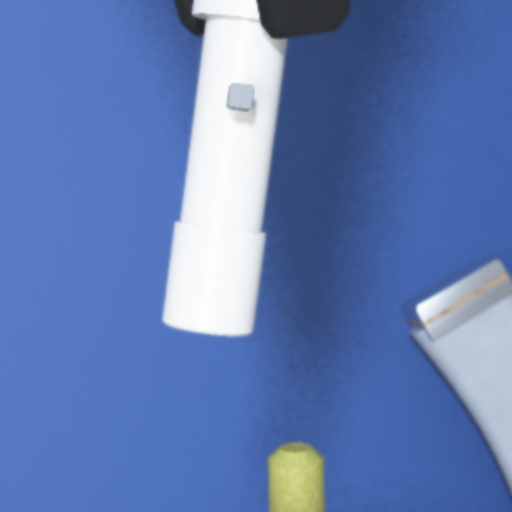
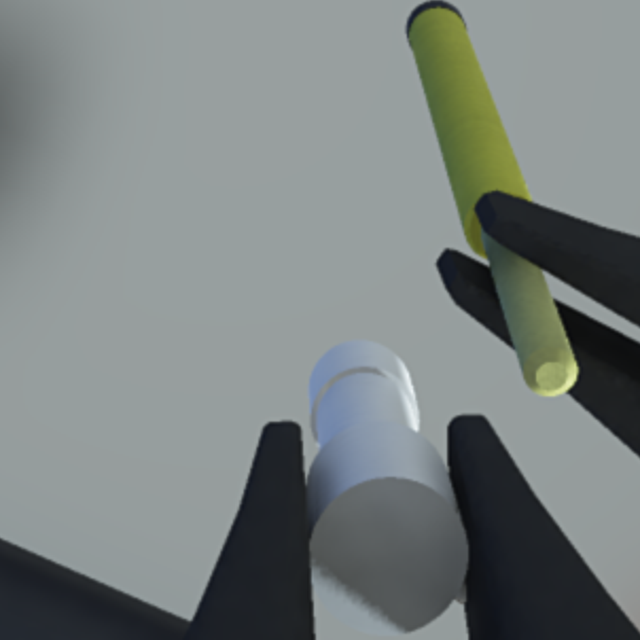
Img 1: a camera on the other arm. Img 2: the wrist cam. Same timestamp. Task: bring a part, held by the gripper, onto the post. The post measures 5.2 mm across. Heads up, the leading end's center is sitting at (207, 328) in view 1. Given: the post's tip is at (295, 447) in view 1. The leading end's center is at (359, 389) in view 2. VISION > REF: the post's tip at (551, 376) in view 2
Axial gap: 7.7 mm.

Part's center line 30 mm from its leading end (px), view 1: (246, 33)
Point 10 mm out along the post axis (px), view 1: (293, 343)
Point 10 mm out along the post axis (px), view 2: (567, 424)
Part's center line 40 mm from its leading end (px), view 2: (383, 530)
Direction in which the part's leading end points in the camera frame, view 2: [0.02, -0.07, 1.00]
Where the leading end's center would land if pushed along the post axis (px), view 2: (355, 353)
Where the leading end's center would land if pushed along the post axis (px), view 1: (209, 400)
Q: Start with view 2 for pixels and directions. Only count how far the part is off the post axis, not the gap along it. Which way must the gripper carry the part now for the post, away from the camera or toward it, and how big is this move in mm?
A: Away from the camera, 6.6 mm.
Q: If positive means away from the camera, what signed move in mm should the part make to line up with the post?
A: +6.6 mm
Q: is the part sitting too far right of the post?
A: no
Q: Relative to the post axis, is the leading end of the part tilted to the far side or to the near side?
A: Far side
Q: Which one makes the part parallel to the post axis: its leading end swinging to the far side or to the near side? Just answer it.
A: Near side
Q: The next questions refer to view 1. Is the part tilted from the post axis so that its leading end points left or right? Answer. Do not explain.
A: Left
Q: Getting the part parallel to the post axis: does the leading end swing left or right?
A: Right
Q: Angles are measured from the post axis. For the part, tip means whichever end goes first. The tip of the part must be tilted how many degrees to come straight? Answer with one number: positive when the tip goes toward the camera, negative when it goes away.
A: -7.0°
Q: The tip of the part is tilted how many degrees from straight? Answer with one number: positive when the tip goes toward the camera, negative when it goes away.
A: +7.0°
